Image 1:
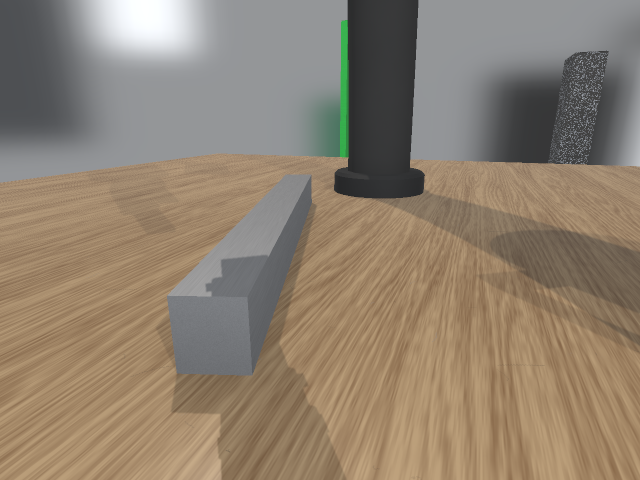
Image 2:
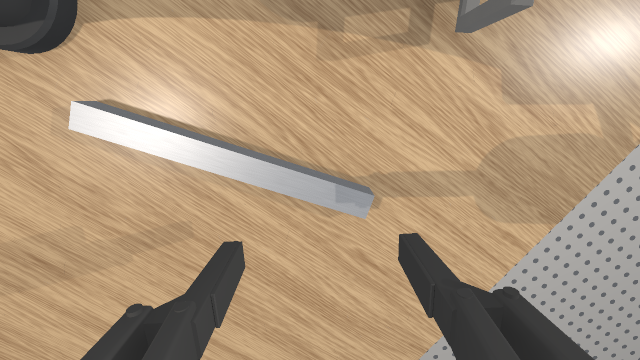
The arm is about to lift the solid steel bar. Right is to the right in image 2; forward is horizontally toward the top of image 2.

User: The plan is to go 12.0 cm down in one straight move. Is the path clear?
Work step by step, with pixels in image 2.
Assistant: Path of the gripper's tip: (321, 250) to (318, 183)
Height above the table: 12.0 cm to 0.0 cm
After 9.6 cm, a finger hits the solid steel bar at (271, 185).
Answer: No.
